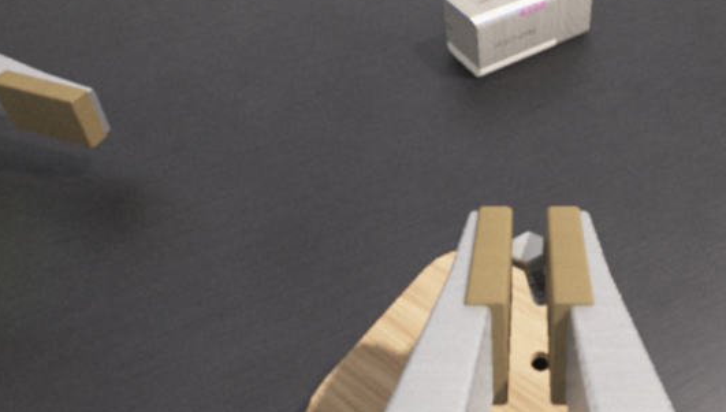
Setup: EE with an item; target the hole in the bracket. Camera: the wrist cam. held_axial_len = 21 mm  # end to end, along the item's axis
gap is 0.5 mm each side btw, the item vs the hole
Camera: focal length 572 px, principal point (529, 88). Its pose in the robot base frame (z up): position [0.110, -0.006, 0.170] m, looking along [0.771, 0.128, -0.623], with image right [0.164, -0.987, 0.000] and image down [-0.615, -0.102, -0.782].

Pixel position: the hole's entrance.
(540, 361)
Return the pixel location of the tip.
(541, 297)
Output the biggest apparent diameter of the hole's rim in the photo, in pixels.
22
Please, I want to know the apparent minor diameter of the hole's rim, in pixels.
21
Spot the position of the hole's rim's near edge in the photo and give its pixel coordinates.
(540, 372)
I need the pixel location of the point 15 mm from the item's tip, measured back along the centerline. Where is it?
(531, 262)
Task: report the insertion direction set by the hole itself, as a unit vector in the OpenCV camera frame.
[0.00, 0.78, 0.62]
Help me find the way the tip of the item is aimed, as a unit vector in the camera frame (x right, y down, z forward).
[0.16, 0.77, 0.62]
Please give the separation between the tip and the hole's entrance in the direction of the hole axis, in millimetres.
30
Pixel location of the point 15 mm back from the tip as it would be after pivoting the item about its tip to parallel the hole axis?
(542, 261)
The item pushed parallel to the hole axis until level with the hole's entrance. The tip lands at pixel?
(540, 357)
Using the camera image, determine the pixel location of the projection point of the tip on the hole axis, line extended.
(541, 302)
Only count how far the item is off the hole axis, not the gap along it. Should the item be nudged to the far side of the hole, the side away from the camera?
No
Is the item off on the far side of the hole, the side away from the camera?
Yes
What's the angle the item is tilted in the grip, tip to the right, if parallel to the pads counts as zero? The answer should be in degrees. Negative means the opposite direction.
+9
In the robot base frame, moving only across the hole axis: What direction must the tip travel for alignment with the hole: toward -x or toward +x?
-x
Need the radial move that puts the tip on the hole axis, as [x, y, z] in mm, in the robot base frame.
[-1.1, -0.2, 0.0]
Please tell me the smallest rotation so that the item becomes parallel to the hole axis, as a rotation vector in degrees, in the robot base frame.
[9, 2, 0]
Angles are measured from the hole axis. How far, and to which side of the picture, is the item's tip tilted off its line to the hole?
9° to the right
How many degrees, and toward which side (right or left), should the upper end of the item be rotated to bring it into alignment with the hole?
9° to the right
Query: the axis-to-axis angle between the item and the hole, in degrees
9
